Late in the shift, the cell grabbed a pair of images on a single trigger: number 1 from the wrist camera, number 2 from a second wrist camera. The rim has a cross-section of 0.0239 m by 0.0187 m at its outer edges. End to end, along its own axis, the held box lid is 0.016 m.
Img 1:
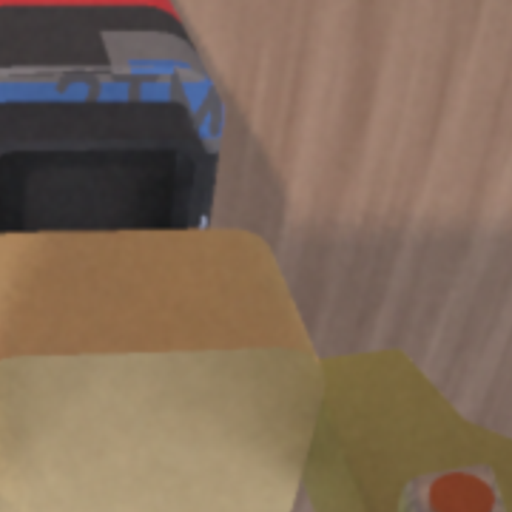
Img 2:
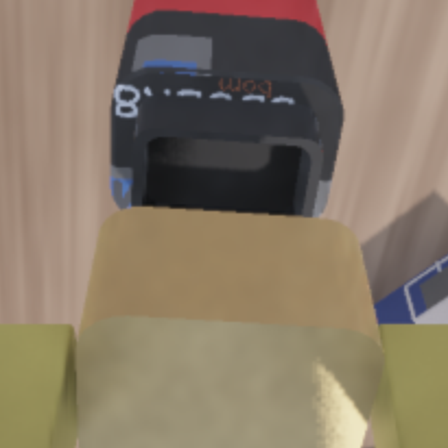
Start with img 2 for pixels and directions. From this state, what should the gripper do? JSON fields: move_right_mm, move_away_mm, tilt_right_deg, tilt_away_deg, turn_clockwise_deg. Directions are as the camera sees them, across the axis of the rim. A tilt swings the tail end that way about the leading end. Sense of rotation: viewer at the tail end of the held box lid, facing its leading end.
{"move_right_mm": 0.1, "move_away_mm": 0.2, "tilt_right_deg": 0, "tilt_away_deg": 0, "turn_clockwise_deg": 0}

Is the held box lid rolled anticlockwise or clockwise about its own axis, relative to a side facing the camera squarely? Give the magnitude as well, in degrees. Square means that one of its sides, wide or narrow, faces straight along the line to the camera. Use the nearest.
Clockwise, 5°

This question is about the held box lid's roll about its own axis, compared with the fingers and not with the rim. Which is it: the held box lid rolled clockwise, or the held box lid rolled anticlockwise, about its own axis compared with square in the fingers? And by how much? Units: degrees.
Clockwise, 5°
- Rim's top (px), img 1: [90, 219]
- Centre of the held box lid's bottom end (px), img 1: [113, 334]
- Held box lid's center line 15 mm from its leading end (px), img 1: [136, 453]
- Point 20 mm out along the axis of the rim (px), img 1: [114, 341]
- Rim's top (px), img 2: [224, 194]
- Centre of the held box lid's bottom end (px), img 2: [224, 291]
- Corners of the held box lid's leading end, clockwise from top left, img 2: [97, 201], [367, 219], [332, 368], [98, 355]
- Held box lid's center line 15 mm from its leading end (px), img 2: [224, 398]
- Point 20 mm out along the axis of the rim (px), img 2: [224, 300]
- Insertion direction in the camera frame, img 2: [-0.01, -0.58, 0.81]
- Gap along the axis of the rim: 18.8 mm
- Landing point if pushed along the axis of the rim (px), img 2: [223, 193]
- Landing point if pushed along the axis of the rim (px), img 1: [91, 221]
